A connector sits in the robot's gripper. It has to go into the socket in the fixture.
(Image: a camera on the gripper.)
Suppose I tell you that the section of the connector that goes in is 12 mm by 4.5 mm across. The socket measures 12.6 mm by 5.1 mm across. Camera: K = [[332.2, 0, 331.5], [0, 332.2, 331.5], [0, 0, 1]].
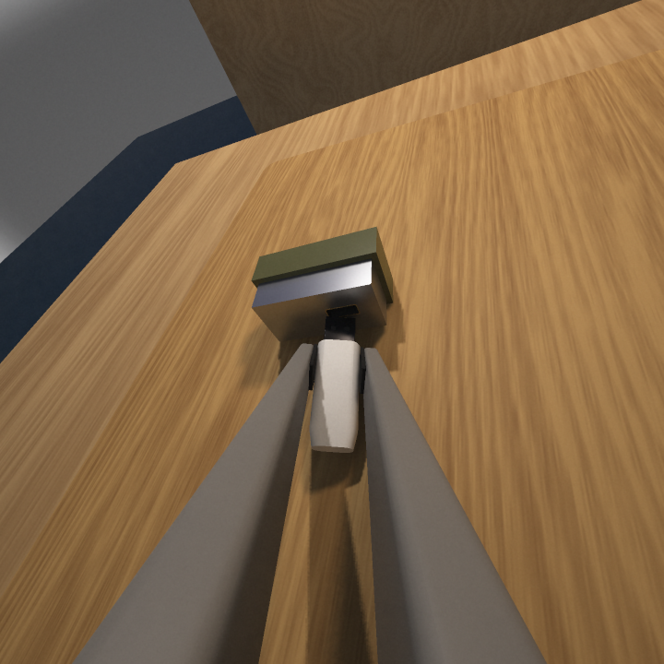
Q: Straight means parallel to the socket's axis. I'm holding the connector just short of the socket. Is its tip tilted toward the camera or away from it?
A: Toward the camera.
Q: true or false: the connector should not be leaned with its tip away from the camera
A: false
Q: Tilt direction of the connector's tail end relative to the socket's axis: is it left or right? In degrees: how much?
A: 2° right
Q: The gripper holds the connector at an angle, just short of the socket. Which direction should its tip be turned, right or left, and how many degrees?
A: Right, 2 degrees
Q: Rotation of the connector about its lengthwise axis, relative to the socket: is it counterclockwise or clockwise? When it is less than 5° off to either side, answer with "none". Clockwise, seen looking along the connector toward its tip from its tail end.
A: Clockwise
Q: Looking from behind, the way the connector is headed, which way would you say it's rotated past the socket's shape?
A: Clockwise.
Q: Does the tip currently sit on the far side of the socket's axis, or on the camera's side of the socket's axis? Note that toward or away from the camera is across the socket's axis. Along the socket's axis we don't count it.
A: Far side
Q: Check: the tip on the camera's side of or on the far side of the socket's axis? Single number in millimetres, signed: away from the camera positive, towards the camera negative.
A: +3.5
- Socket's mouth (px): (342, 311)
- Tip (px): (340, 319)
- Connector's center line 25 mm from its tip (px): (337, 375)
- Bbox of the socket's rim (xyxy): [325, 304, 359, 318]
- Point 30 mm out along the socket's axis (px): (336, 377)
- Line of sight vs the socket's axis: 50°
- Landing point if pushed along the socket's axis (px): (340, 317)
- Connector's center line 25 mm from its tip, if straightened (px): (335, 373)
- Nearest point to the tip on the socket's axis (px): (342, 314)
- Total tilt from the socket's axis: 4°
